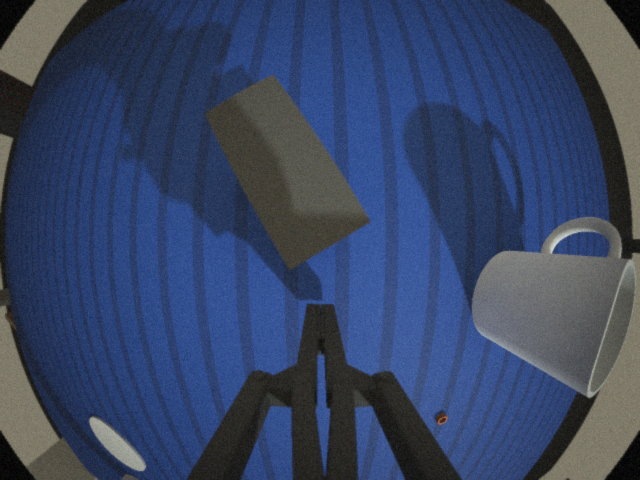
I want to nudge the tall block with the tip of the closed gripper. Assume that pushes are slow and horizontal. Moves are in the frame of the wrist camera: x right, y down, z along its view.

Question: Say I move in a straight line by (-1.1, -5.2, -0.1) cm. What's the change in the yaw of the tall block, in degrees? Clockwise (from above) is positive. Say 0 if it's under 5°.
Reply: 0

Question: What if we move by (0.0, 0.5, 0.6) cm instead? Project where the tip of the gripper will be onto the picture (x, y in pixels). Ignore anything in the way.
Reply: (320, 316)

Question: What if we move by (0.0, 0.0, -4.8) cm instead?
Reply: (320, 350)

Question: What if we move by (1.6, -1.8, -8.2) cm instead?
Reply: (392, 346)

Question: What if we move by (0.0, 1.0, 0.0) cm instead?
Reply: (320, 327)

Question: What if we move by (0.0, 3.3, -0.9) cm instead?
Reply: (320, 368)
